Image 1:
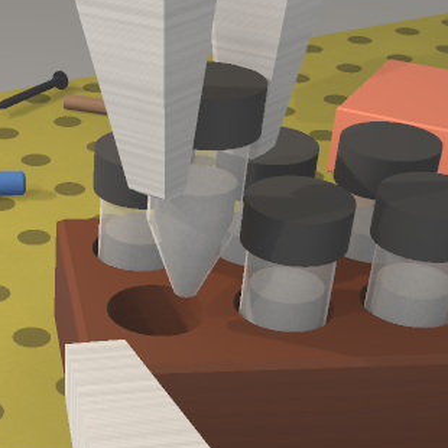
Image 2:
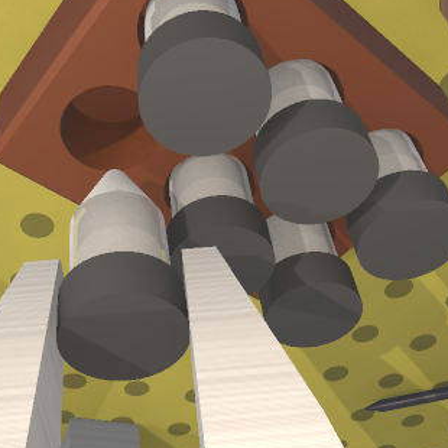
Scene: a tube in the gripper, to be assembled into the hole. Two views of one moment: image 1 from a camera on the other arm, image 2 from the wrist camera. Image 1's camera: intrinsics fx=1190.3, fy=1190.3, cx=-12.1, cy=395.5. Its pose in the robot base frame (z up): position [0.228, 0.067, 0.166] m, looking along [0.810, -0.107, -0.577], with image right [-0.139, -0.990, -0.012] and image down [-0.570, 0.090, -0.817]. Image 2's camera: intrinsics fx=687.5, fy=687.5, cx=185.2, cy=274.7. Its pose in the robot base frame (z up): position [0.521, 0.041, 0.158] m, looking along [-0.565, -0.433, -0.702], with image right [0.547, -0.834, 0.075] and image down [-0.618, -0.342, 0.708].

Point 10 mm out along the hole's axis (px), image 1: (159, 270)
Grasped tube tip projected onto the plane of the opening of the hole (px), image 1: (182, 321)
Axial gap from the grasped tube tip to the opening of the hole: 0.0075 m
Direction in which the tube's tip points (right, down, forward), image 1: [0.00, 0.84, 0.55]
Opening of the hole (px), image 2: (110, 130)
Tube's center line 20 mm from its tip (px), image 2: (118, 238)
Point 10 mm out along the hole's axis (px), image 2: (110, 157)
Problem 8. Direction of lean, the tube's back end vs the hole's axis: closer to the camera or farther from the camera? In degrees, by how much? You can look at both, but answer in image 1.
2.1° farther
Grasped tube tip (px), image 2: (114, 178)
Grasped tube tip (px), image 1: (185, 292)
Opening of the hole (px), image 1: (156, 309)
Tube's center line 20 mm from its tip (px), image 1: (194, 205)
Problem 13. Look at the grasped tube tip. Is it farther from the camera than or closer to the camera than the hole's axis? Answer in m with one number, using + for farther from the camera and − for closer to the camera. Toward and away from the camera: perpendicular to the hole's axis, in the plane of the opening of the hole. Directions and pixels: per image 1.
-0.0043
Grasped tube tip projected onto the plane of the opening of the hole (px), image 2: (114, 158)
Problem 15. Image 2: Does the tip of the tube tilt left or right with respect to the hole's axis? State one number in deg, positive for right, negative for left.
-1.9
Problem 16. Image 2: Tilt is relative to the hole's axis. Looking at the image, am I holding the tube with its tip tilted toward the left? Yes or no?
Yes
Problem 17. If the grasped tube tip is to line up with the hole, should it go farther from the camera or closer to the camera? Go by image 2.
Closer
